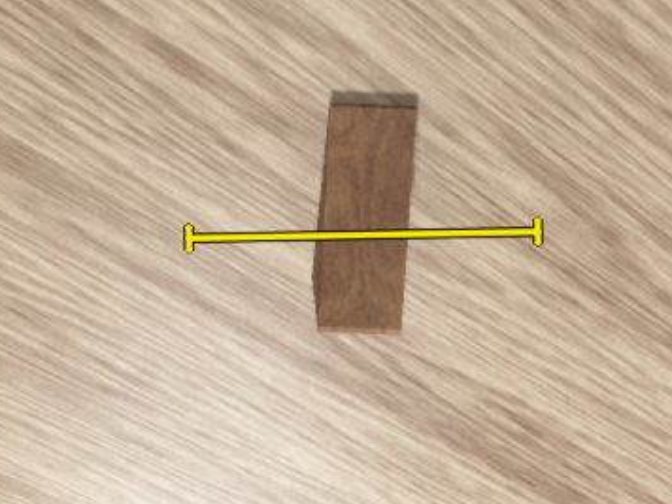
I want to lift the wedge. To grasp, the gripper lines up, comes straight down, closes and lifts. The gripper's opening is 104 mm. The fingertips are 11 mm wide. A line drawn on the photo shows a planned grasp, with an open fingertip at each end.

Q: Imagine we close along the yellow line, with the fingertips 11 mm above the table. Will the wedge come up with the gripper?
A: Yes.
